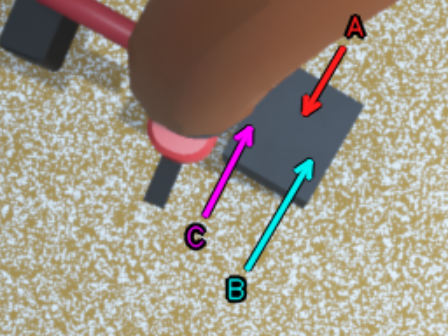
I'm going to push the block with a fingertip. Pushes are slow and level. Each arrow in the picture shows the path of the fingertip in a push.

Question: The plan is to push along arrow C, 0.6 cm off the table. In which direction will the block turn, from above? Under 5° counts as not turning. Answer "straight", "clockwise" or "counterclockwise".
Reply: clockwise

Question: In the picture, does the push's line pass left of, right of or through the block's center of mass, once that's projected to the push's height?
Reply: Left of it

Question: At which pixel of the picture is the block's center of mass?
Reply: (291, 134)

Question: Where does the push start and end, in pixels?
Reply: From (205, 214) to (249, 128)
